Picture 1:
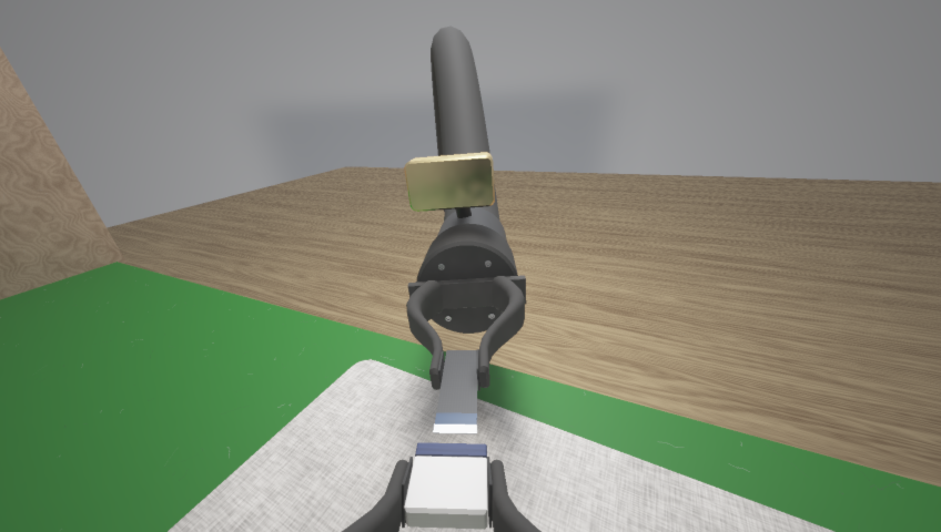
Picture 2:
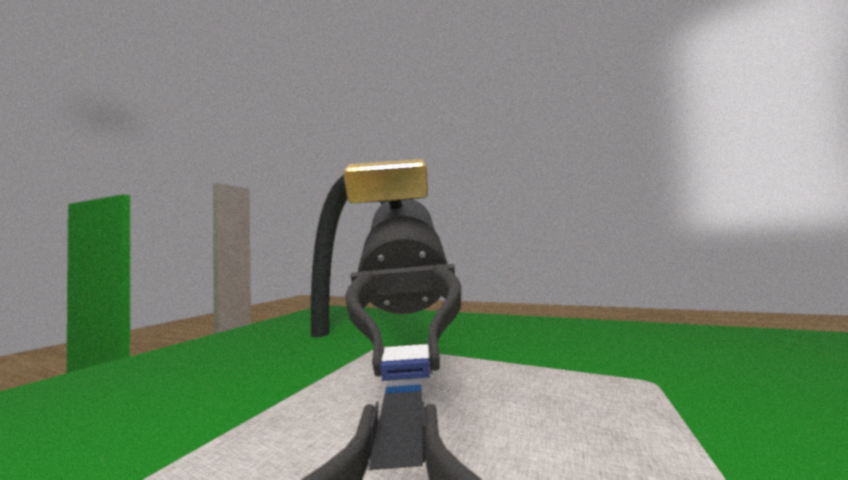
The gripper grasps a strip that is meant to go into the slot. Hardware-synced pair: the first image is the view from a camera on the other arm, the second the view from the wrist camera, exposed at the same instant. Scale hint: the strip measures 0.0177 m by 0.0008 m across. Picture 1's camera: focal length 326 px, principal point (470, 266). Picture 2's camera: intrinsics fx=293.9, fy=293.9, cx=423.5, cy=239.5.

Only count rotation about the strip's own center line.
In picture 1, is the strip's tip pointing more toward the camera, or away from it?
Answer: Toward
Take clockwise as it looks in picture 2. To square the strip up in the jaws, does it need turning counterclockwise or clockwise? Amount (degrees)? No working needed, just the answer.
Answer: 4° clockwise
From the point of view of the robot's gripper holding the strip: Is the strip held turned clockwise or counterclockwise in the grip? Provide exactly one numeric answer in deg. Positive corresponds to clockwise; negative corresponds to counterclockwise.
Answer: -4
